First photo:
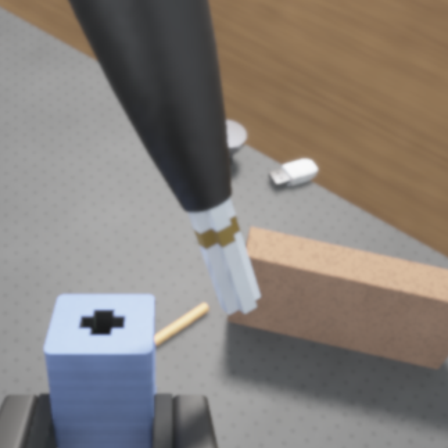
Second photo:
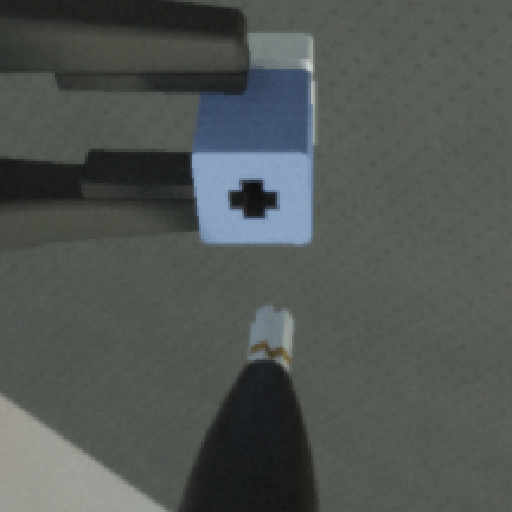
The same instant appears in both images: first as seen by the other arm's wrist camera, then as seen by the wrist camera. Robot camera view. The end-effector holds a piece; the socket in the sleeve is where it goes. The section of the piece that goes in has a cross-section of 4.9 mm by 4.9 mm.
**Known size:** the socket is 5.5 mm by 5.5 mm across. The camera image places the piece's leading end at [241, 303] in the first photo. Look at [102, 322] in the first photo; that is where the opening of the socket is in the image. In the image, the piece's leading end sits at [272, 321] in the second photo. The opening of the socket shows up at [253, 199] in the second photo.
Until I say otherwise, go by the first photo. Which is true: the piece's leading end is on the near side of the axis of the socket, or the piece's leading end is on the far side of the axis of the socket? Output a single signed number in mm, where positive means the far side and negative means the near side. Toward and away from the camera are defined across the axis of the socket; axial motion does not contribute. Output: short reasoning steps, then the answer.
The first photo: leading end at [241, 303], socket at [102, 322]
The second photo: leading end at [272, 321], socket at [253, 199]
Let g be the gap along the axis, d the offset away from the first photo's camera, and s the offset to the right in the first photo
s ≈ 17.8 mm
In the first photo it looks 1.1 mm out along the axis: 0.82 g + 0.57 d - 0.07 s = 1.1
In the second photo it looks 3.6 mm across the axis (right is positive): 0.99 d + 0.12 s = 3.6
Solving: g = 1.8 mm, d = 1.5 mm
=> 1.5
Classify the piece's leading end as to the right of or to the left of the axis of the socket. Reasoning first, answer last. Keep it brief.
Leading end at [241, 303], socket at [102, 322]
Gap along the axis ≈ 1.9 mm
Pushed straight in, it lands at [240, 315]
Its miss has a component of 138.1 px right
Scale that way ≈ 7.75 px/mm
Offset = 138.1 / 7.75 = 17.8 mm
=> Right
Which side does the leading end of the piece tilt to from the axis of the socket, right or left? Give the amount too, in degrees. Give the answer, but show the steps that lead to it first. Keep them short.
Leading end at [241, 303]
30 mm back along its center line: [166, 77]
If it were straight, that would be at [258, 62]
The difference has a component of 90.8 px left
At about 9.57 px/mm, that's 90.8 / 9.57 = 9.5 mm
Its rear end leans asin(9.5 / 30) = 18° that way, so its leading end points right
=> Right, 18°
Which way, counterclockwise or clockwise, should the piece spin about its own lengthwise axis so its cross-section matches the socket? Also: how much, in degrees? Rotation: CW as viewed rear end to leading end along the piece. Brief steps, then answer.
Across its leading end, its midline runs from [225, 312] to [257, 294]
Matched to the socket, that would run from [223, 308] to [259, 298]
So it's rolled about 25° counterclockwise
=> Clockwise, 25°
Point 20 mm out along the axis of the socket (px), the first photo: [92, 175]
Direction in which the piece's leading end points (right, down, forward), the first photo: [0.32, 0.80, 0.50]
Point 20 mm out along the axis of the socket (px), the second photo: [243, 324]
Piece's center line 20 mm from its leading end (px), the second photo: [263, 402]
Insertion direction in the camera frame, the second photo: [-0.01, -0.79, 0.62]
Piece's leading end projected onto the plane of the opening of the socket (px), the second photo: [273, 310]
